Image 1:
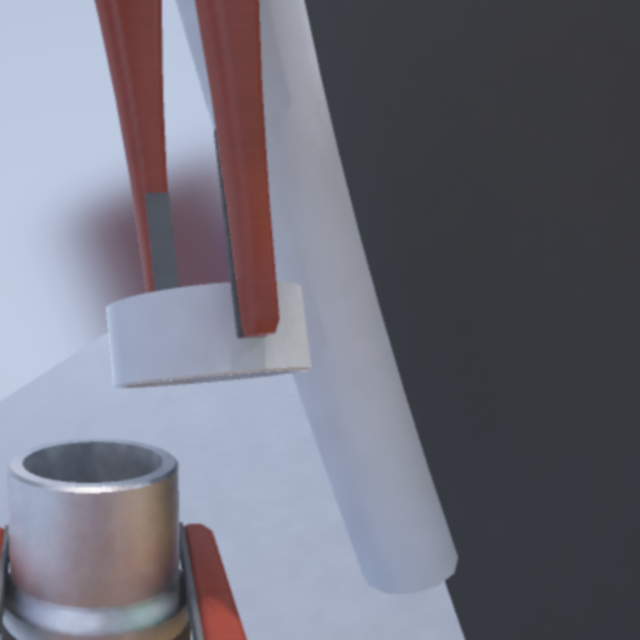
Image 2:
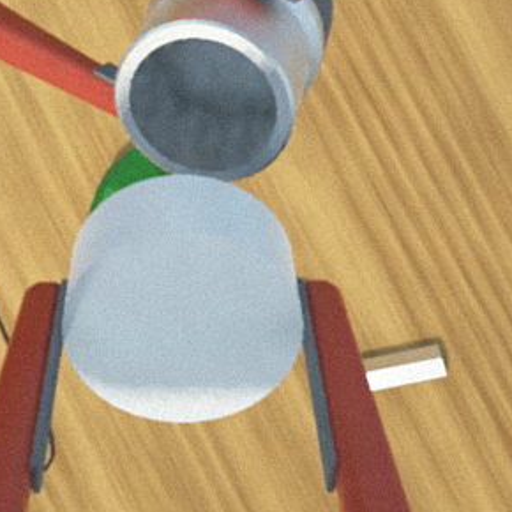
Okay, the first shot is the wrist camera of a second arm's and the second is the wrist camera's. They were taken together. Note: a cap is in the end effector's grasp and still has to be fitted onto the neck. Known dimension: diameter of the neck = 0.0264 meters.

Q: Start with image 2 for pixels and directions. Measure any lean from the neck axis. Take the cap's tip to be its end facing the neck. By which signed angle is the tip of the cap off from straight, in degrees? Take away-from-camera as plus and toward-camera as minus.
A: +5.0°

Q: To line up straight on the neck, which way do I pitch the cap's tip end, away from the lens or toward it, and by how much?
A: Toward the lens, 5.0°
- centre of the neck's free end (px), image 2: [201, 106]

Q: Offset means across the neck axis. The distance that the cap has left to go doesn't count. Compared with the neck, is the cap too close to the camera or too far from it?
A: Too far
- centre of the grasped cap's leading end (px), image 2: [182, 267]
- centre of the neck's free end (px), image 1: [92, 460]
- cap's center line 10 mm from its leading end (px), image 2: [182, 316]
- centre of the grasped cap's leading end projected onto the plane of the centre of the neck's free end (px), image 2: [200, 220]
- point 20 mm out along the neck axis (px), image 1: [90, 331]
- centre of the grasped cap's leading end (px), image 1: [210, 379]

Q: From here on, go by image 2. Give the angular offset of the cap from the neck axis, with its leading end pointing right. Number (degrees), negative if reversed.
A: -13.2

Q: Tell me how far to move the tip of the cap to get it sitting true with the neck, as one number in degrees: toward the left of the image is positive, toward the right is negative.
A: -13.2°
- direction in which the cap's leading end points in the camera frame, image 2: [0.00, -0.40, 0.92]
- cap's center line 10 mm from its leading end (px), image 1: [204, 317]
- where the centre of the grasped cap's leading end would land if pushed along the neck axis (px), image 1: [211, 449]
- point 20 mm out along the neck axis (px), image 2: [165, 183]

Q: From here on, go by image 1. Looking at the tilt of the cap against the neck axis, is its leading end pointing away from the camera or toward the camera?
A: toward

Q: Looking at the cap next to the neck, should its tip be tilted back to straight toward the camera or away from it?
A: Its tip should be tilted back away from the camera.

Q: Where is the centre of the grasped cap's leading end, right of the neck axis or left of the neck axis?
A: right

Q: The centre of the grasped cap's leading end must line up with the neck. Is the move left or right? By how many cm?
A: left, 1.85 cm
